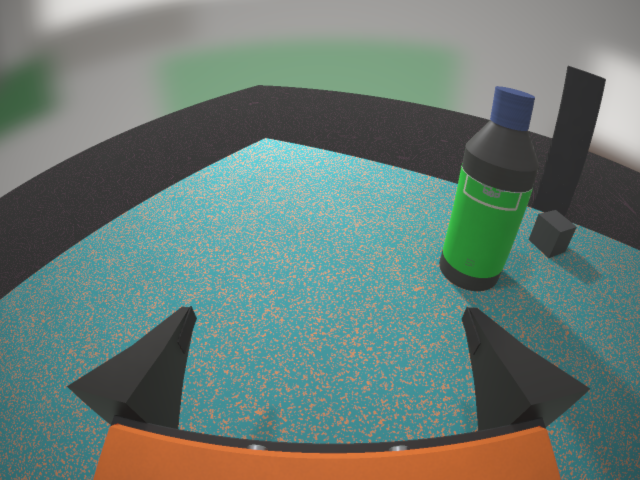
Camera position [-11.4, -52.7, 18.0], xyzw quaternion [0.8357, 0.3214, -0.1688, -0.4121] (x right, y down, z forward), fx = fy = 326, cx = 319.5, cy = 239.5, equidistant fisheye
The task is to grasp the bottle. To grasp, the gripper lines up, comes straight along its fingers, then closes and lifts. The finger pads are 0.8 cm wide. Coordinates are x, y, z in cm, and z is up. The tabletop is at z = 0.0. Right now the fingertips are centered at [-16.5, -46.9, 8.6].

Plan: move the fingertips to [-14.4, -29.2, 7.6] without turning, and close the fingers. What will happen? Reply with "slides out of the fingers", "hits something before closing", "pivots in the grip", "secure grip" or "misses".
secure grip

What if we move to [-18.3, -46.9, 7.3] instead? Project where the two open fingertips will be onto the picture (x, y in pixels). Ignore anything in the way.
[183, 309] and [420, 313]

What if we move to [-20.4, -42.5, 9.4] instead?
[225, 214] and [431, 214]

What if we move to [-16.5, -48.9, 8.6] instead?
[155, 339] and [442, 346]

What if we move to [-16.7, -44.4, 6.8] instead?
[246, 305] and [469, 303]

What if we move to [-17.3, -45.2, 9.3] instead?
[214, 269] and [467, 269]

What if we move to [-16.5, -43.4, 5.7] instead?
[269, 312] and [474, 308]

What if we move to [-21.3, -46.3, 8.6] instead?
[159, 252] and [375, 254]

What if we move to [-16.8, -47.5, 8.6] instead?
[179, 316] and [451, 318]
